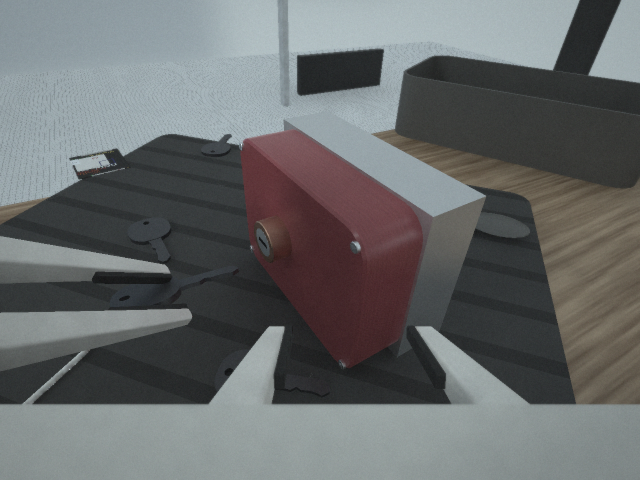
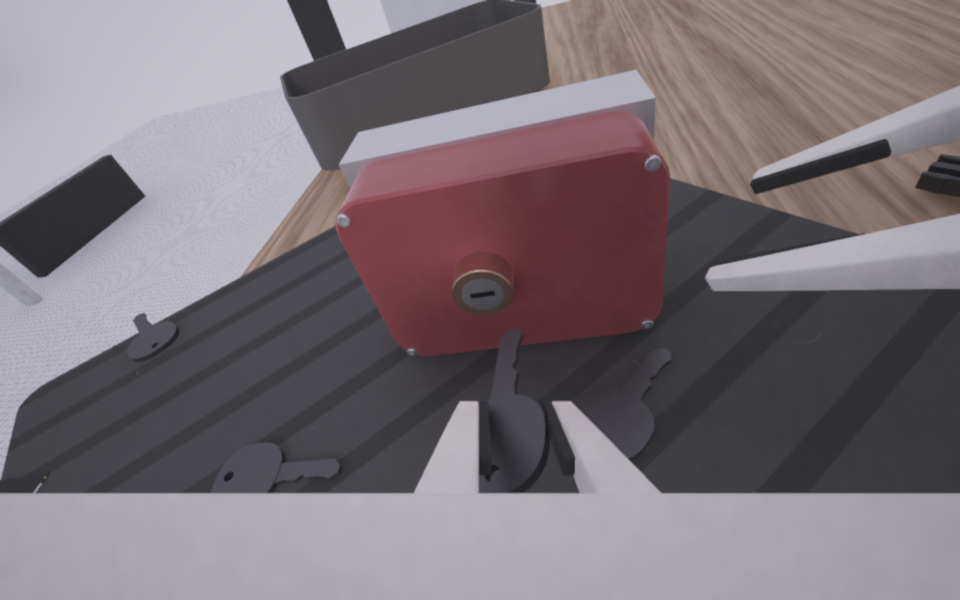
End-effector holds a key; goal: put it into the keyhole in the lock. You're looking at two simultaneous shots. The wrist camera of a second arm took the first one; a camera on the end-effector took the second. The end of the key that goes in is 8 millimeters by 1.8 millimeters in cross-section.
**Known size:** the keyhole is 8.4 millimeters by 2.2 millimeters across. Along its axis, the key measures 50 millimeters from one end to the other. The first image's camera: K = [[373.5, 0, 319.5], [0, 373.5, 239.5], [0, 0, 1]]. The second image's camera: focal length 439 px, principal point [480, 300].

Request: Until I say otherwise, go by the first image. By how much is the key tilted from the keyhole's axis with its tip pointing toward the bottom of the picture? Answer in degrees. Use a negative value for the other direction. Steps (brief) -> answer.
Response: Tip at [237, 269]
50 mm back along its center line: [111, 305]
If it were straight, that would be at [112, 314]
The difference has a component of 9.0 px toward the top of the picture
At about 2.63 px/mm, that's 9.0 / 2.63 = 3.4 mm
Its tail end leans asin(3.4 / 50) = 4° that way, so its tip points toward the bottom of the picture
Answer: 4
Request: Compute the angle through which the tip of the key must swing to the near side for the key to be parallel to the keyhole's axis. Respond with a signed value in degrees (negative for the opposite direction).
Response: -5
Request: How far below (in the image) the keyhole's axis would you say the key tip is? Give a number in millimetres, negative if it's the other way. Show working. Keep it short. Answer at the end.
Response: Tip at [237, 269], keyhole at [262, 242]
Gap along the axis ≈ 17.1 mm
Pushed straight in, it lands at [273, 256]
Its miss has a component of 16.4 px toward the bottom of the picture
Scale that way ≈ 2.16 px/mm
Offset = 16.4 / 2.16 = 7.6 mm
Answer: 7.6
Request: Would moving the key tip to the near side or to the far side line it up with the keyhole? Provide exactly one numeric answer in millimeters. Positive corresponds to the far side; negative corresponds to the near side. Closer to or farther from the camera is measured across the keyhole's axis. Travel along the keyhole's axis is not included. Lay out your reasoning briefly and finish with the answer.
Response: The first image: tip at [237, 269], keyhole at [262, 242]
The second image: tip at [514, 330], keyhole at [482, 294]
Let g be the gap along the axis, d the offset away from the first image's camera, and s the offset downward in the first image
s ≈ 7.6 mm
In the first image it looks 13.9 mm out along the axis: 0.95 g + 0.31 d - 0.01 s = 13.9
In the second image it looks 10.3 mm across the axis (right is positive): -0.55 d + 0.84 s = 10.3
Solving: g = 17.0 mm, d = -7.1 mm
Answer: 7.1
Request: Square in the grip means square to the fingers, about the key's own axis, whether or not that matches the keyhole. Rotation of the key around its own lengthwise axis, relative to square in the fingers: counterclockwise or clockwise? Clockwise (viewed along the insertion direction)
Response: Counterclockwise
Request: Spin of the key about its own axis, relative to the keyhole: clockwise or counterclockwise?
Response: Counterclockwise
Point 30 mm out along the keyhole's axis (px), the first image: [200, 263]
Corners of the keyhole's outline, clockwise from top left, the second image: [469, 293], [494, 290], [495, 295], [471, 298]
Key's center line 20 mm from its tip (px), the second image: [506, 385]
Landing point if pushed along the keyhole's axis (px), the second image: [513, 292]
